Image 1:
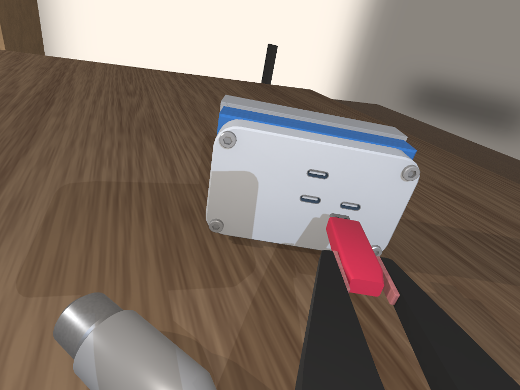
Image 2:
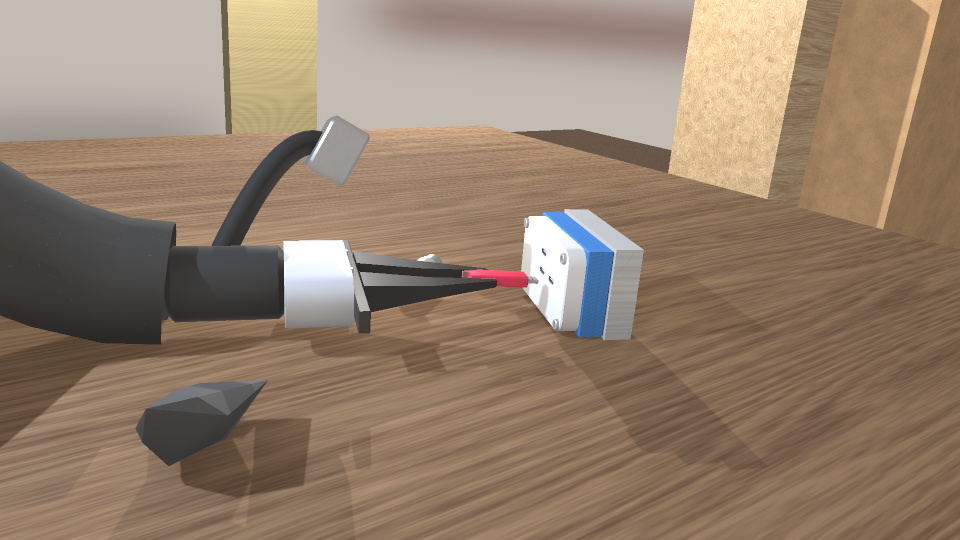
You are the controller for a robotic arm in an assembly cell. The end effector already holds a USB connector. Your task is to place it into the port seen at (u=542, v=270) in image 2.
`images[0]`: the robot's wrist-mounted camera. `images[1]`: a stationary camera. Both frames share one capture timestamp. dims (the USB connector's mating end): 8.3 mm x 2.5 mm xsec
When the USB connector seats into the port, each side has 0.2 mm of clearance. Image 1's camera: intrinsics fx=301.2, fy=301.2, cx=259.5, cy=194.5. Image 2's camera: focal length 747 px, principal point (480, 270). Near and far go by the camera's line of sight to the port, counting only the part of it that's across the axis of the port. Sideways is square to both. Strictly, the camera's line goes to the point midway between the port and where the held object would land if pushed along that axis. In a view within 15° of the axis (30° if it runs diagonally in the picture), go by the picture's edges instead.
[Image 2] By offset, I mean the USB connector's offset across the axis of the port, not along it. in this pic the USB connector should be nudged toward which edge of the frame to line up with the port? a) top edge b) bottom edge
a
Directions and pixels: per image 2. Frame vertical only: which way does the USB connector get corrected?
Toward the top
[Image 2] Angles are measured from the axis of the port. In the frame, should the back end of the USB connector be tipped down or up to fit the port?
down
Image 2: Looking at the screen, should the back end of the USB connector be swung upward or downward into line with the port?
downward
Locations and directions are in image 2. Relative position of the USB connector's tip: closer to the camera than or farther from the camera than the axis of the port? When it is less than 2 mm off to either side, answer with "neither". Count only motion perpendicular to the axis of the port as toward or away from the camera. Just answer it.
closer
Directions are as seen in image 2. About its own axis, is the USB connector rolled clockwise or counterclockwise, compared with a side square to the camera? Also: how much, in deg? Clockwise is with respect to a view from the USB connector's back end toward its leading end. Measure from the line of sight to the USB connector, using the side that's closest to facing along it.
Hard to tell from this view: probably between 37° clockwise and 3° clockwise. I'd look again from closer, or from another side.
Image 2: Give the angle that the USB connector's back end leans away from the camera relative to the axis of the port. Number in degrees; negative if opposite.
1
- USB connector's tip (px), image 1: (339, 216)
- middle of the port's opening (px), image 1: (310, 199)
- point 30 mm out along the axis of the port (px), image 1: (321, 242)
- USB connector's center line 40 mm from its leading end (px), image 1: (364, 284)
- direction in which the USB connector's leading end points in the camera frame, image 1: [0.05, -0.43, 0.90]
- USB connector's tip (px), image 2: (536, 280)
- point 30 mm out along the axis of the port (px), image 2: (495, 270)
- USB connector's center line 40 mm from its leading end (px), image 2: (472, 277)
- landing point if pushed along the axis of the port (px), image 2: (547, 280)
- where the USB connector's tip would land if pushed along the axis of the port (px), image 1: (335, 208)
